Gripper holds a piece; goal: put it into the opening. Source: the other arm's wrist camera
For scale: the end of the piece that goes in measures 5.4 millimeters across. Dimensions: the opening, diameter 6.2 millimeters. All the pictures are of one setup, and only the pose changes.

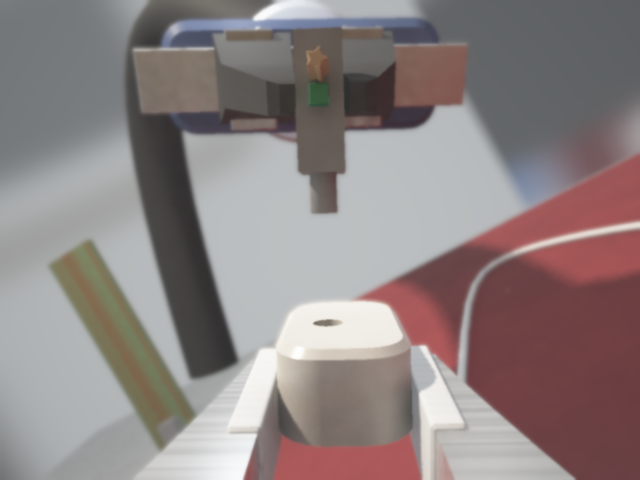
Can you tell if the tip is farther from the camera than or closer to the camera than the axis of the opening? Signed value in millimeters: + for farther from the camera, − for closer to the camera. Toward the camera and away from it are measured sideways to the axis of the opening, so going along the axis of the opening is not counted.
0.0
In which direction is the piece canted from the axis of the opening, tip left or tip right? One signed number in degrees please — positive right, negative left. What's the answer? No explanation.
0
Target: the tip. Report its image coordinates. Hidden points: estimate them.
(324, 213)
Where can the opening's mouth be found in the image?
(327, 322)
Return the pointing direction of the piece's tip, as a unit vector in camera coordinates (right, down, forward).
[0.03, 1.00, 0.07]
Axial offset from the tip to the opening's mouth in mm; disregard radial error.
21.9 mm

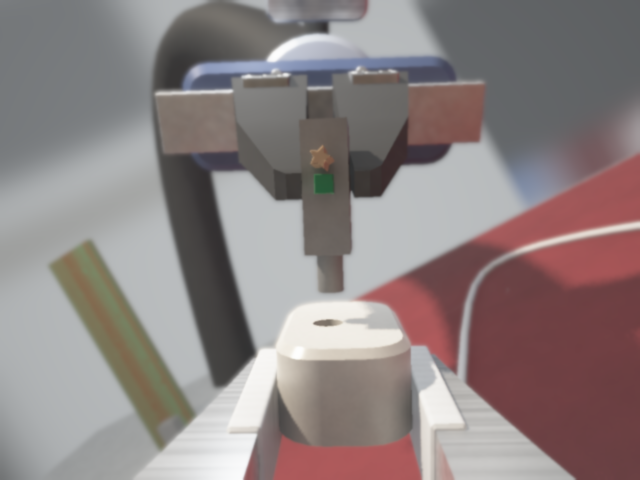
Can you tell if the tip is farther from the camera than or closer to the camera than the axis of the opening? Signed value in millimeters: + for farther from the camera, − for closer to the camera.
1.2
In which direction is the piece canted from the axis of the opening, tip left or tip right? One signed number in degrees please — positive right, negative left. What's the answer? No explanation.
0
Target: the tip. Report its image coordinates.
(330, 291)
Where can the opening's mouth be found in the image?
(327, 322)
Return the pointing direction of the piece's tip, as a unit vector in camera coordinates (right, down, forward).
[0.03, 1.00, 0.07]
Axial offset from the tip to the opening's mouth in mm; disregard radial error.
6.2 mm

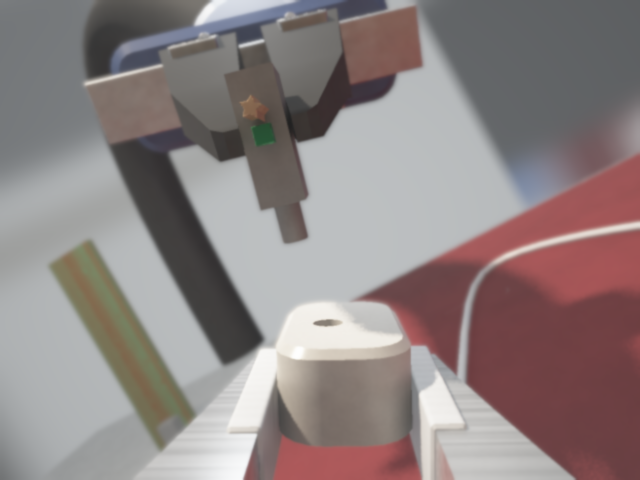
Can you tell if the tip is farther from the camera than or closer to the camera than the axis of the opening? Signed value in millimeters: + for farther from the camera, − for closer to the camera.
2.4
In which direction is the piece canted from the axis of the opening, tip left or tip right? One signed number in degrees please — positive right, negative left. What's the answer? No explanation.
12
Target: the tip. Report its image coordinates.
(296, 240)
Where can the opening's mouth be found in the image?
(327, 322)
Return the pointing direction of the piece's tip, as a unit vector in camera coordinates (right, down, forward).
[0.24, 0.96, 0.16]
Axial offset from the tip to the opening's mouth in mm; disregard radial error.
16.6 mm

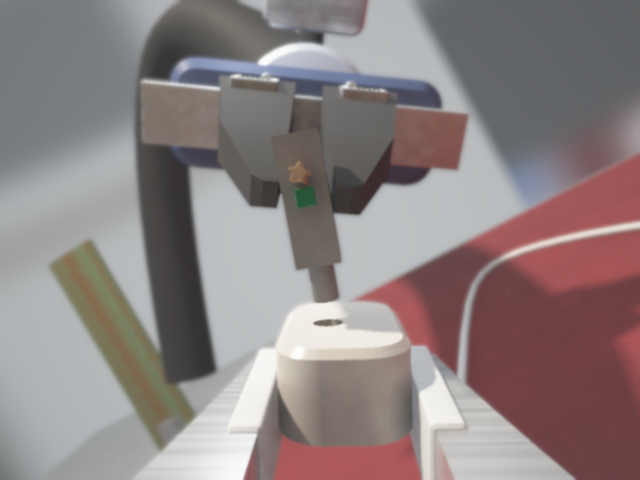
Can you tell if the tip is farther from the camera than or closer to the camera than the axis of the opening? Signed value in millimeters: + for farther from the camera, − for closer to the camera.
1.6
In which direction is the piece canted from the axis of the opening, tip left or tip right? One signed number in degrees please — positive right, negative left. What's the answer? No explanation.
8
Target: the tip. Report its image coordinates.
(327, 300)
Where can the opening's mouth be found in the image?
(327, 322)
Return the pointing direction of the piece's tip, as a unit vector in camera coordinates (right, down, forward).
[0.18, 0.98, 0.09]
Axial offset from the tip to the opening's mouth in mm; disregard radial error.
4.3 mm

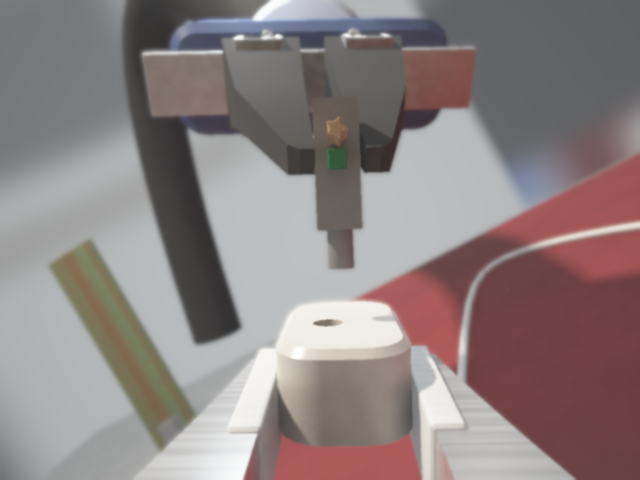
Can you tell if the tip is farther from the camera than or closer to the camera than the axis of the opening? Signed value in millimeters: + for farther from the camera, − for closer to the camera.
3.0
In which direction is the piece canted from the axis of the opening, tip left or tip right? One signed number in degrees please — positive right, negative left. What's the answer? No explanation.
0
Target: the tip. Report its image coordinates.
(341, 268)
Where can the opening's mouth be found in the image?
(327, 322)
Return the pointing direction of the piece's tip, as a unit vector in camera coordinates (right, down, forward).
[0.04, 1.00, 0.01]
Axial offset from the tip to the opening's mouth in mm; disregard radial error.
10.5 mm

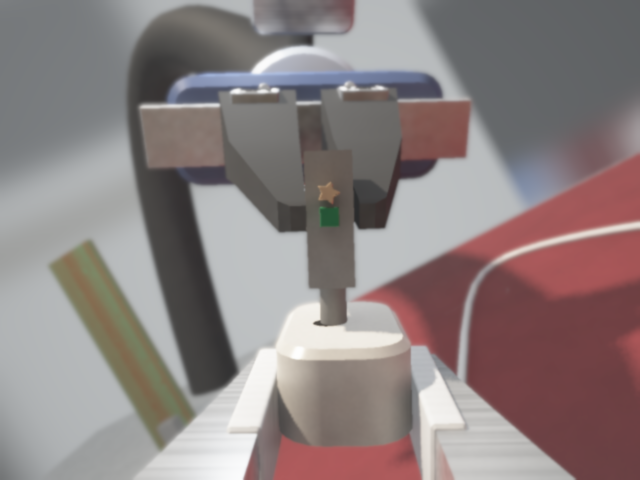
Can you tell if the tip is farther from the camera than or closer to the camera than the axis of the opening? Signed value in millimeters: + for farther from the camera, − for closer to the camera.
-0.3
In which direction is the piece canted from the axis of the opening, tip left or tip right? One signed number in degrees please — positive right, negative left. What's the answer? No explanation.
0
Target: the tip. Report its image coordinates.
(333, 322)
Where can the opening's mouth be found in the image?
(327, 322)
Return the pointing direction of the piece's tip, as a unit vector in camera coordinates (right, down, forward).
[0.03, 1.00, 0.07]
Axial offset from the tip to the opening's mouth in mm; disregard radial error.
0.2 mm

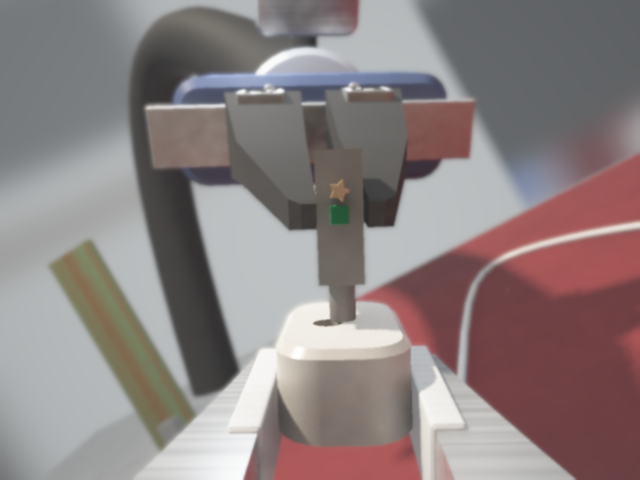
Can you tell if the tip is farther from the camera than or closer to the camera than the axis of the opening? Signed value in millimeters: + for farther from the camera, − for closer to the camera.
1.0
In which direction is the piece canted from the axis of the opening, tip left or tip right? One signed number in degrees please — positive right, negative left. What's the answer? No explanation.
0
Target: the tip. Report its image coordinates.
(342, 319)
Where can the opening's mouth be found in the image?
(327, 322)
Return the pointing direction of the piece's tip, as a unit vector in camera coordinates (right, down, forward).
[0.03, 1.00, 0.07]
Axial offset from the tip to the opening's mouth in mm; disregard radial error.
0.4 mm

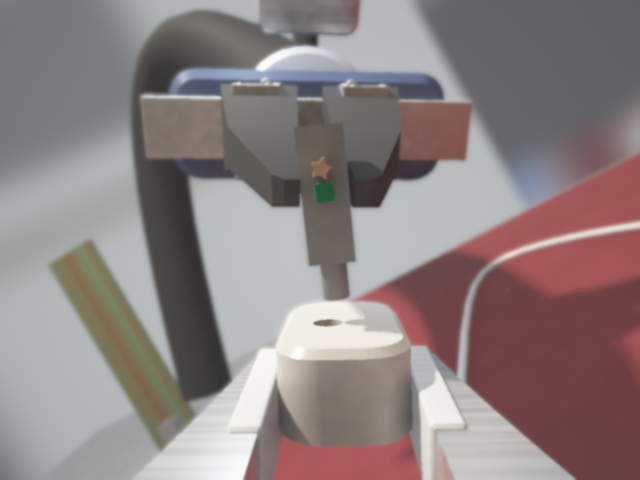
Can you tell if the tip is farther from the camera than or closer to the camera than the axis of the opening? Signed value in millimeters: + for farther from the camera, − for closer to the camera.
0.3
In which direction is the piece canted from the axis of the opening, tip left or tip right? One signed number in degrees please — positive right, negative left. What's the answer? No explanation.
4
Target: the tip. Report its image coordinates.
(336, 297)
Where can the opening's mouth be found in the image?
(327, 322)
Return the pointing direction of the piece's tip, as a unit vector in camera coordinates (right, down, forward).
[0.11, 0.99, 0.13]
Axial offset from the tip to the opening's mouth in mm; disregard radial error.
5.1 mm
